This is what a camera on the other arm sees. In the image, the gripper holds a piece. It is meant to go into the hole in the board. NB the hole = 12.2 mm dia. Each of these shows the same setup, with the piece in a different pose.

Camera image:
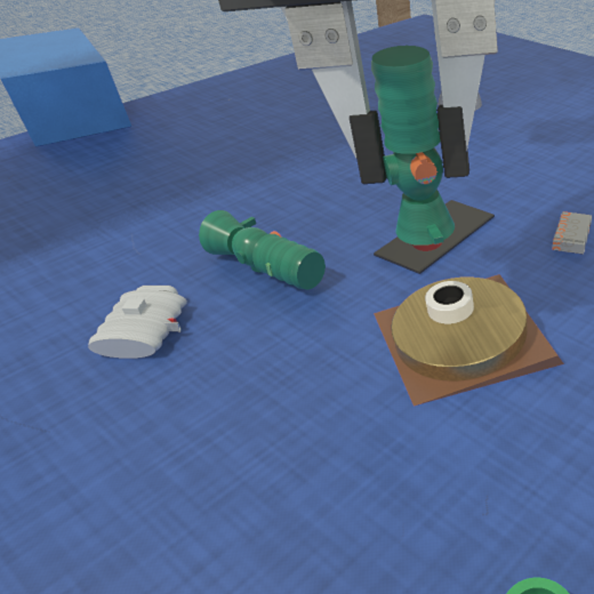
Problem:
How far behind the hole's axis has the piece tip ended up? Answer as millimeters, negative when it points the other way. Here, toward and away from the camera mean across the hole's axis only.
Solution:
-0.4

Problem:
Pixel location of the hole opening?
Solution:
[448, 294]

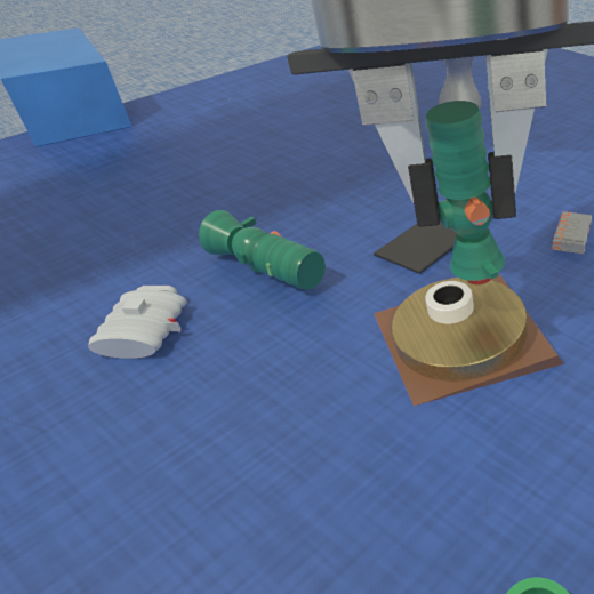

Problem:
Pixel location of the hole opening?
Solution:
[448, 294]

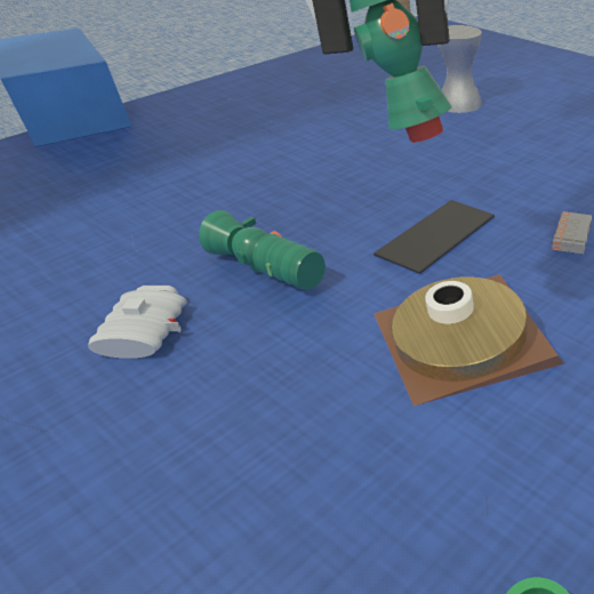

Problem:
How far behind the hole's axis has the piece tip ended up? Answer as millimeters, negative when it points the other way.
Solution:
1.0

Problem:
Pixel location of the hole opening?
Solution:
[448, 294]

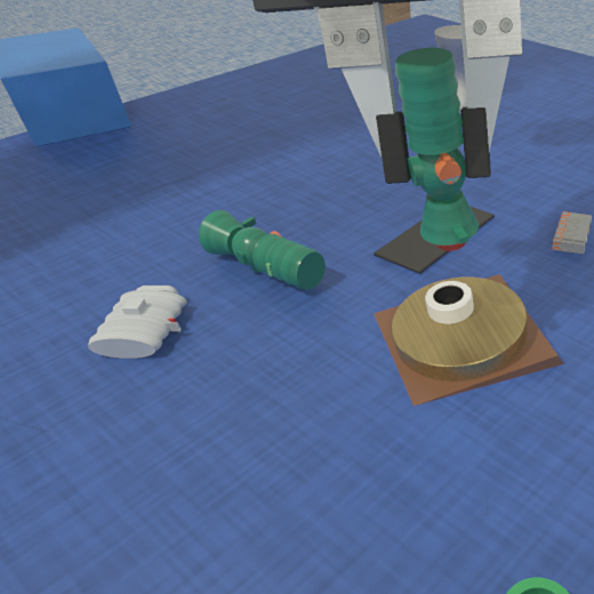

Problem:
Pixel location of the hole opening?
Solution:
[448, 294]

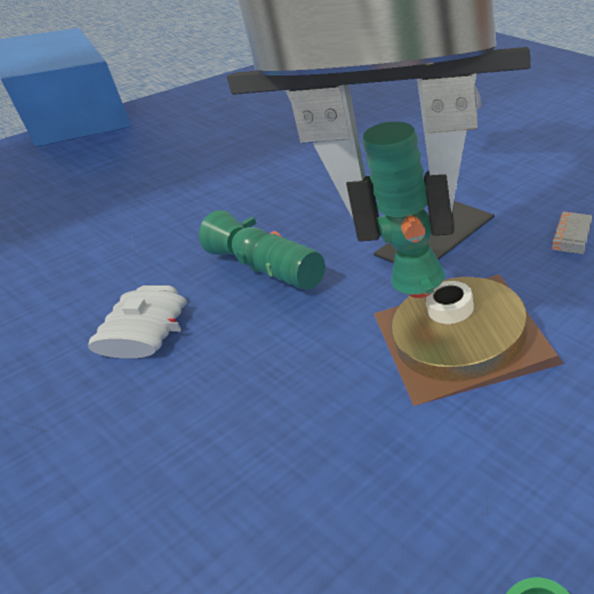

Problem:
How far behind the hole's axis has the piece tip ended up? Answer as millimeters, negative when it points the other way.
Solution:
4.9

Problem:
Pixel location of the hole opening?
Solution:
[448, 294]

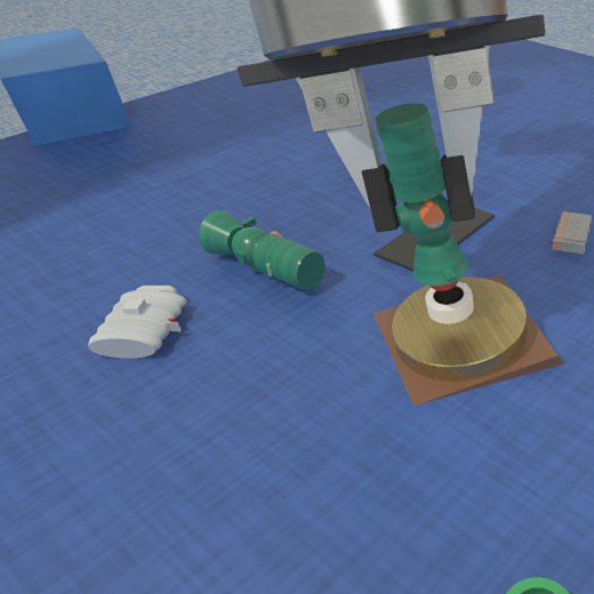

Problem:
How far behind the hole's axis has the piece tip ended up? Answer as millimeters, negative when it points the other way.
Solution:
-2.9

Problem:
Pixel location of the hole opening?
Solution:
[448, 294]

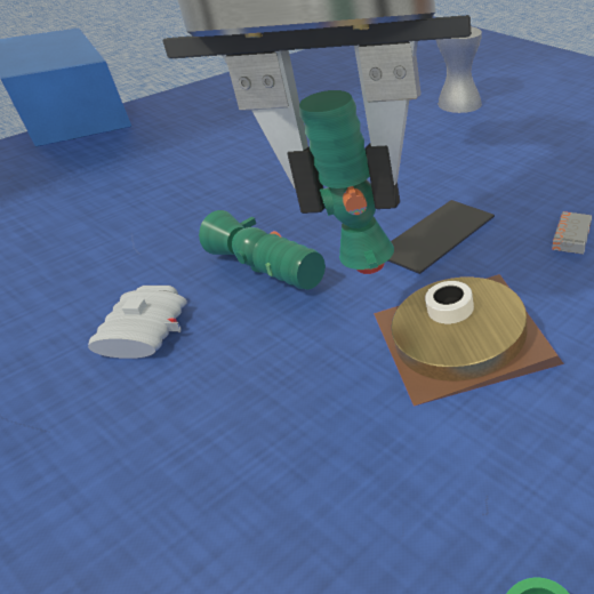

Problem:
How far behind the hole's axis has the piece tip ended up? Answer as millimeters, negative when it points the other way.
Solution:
13.9

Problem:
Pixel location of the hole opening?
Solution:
[448, 294]
